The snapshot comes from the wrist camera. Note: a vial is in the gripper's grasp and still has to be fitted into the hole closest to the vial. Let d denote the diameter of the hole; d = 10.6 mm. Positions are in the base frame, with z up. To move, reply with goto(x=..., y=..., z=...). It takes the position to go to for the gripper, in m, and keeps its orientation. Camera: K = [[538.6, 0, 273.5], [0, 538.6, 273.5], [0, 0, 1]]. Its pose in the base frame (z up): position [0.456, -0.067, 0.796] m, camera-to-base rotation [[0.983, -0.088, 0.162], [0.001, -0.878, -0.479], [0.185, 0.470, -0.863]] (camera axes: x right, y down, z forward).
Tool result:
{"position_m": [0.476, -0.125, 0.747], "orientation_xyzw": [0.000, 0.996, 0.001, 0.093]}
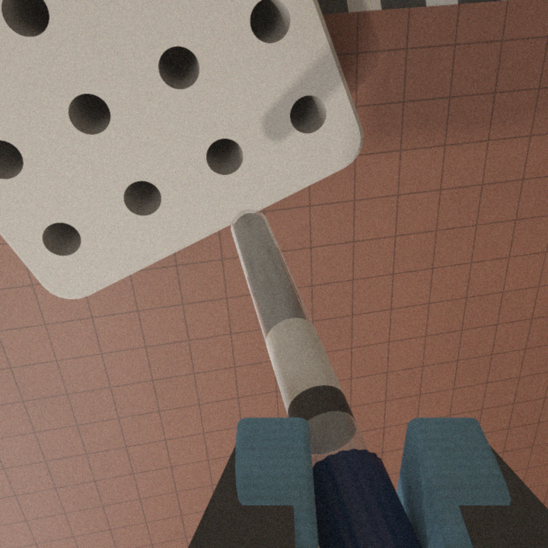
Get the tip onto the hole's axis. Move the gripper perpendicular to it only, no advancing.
goto(x=0.474, y=-0.118, z=0.747)
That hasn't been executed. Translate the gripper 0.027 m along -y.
goto(x=0.476, y=-0.152, z=0.747)
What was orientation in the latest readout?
[0.000, 0.996, 0.001, 0.093]
